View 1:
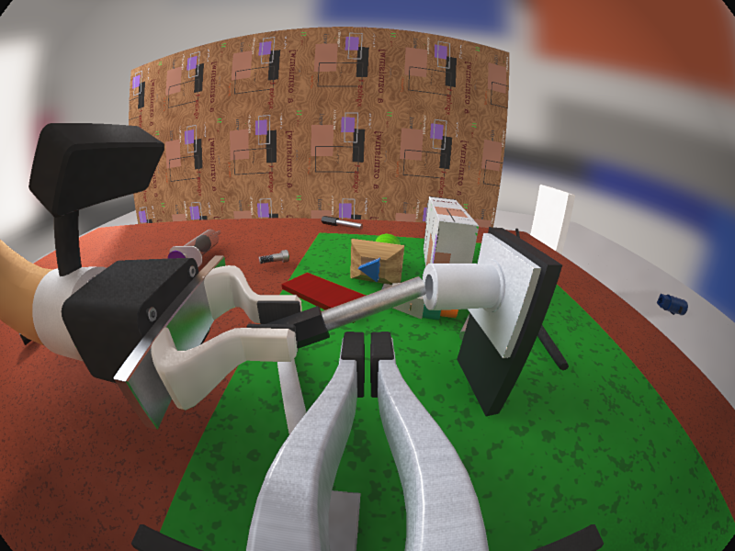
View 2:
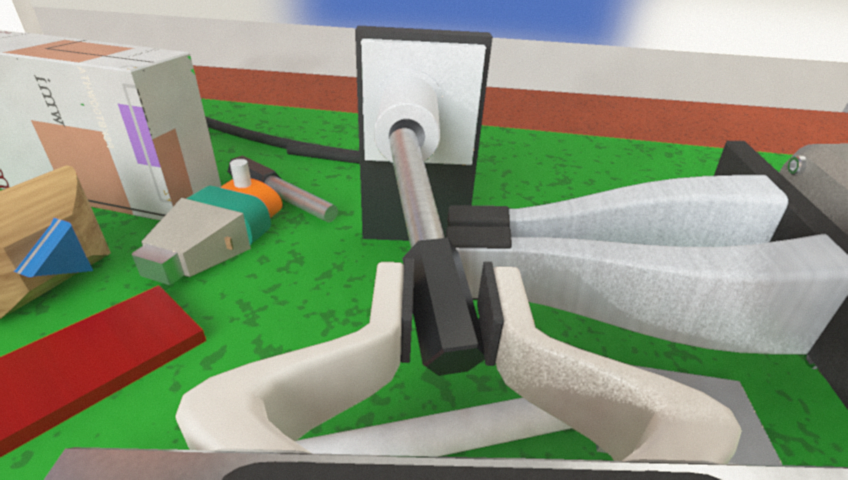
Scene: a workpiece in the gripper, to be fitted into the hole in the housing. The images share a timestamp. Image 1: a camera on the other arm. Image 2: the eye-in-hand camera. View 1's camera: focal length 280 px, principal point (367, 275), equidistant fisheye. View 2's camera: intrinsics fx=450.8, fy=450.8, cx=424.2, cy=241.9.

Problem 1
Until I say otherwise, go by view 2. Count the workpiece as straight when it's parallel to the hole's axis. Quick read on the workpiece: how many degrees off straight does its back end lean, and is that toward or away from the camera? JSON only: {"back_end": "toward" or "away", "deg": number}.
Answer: {"back_end": "away", "deg": 15.0}
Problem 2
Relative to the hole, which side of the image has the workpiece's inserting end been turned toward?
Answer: Left
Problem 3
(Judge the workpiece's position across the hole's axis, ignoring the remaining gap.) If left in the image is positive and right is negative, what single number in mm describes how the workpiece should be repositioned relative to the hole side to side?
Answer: -1.0 mm
